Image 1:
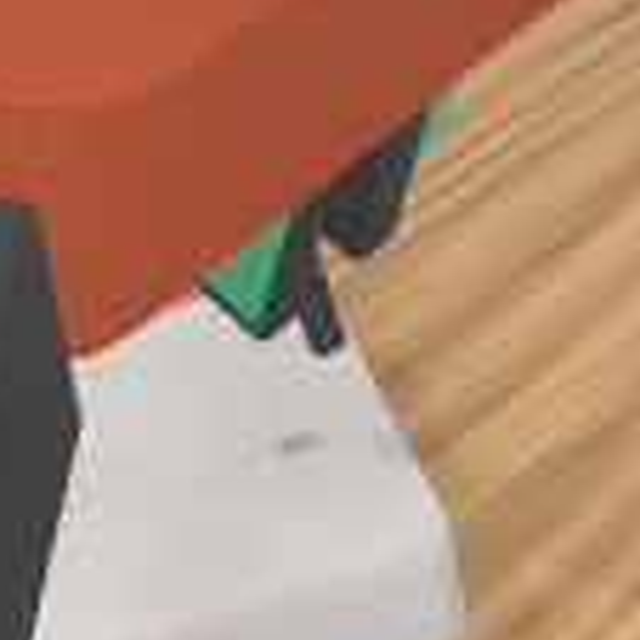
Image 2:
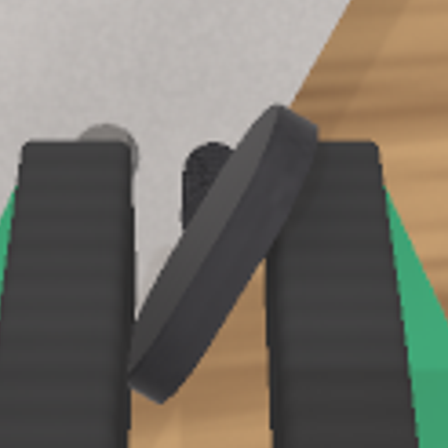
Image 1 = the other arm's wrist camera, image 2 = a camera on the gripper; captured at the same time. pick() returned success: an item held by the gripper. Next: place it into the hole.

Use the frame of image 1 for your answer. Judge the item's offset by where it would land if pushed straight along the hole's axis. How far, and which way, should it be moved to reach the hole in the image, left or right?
6 mm left
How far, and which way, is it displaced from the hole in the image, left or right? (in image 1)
6 mm right
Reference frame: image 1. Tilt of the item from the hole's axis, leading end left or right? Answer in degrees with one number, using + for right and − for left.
+5
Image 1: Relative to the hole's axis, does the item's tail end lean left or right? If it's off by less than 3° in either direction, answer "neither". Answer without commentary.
left
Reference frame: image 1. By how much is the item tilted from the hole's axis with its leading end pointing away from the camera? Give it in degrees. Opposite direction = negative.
+8
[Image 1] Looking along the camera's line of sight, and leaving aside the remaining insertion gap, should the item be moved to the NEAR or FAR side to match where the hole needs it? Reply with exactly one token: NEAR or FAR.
NEAR
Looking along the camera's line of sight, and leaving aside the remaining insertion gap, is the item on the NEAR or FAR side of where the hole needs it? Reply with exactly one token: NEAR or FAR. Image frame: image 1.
FAR
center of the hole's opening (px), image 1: (299, 441)
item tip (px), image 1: (328, 344)
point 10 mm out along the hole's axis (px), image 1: (283, 370)
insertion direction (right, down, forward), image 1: [0.16, 0.95, 0.28]
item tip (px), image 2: (213, 170)
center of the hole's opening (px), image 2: (105, 158)
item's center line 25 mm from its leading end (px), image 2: (217, 266)
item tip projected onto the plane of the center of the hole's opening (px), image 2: (195, 150)
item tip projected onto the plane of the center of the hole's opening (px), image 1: (342, 410)
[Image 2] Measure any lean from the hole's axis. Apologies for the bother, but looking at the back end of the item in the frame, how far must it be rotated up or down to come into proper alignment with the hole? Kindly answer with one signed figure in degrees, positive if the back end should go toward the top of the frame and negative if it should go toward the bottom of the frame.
+3°
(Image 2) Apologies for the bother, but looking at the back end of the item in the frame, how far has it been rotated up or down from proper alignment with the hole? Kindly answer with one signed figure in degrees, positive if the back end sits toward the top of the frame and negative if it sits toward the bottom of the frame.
-3°
